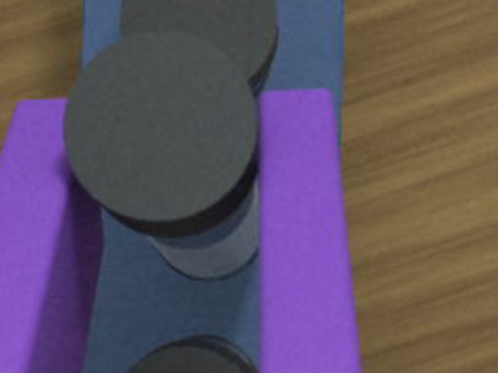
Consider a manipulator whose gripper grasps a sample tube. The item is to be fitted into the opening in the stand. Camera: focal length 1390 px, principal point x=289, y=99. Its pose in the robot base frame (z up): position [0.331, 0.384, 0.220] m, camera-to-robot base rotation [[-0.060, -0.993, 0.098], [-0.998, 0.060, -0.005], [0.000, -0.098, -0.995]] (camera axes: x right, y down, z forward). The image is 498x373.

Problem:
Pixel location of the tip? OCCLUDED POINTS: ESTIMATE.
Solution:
x=208, y=222

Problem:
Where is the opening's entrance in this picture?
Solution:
x=209, y=223

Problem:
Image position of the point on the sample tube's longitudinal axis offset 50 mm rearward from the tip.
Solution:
x=167, y=140

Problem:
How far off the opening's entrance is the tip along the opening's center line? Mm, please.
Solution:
Can't tell exactly from nearly end-on: roughly 0 to 11 mm. A side view would help.

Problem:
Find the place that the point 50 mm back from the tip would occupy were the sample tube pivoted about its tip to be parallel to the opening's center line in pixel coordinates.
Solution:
x=175, y=217

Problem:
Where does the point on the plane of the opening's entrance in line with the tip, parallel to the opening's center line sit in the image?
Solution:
x=209, y=222

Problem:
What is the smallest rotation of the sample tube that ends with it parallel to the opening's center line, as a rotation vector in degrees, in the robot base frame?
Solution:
[0, -8, 0]

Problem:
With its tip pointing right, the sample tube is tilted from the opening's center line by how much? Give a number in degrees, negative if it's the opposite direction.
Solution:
+1

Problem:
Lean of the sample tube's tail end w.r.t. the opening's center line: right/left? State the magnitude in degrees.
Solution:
left, 1°

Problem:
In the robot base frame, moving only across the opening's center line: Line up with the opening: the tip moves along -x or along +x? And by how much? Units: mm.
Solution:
0 mm

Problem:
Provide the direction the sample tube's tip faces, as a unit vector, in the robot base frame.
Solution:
[-0.14, -0.01, -0.99]

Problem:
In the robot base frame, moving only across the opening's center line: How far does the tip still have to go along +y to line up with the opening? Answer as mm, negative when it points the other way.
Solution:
0

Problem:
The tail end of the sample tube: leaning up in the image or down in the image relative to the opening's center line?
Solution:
up

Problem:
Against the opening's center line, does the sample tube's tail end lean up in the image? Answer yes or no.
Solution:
yes

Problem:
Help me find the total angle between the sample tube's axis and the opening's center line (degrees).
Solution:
8°
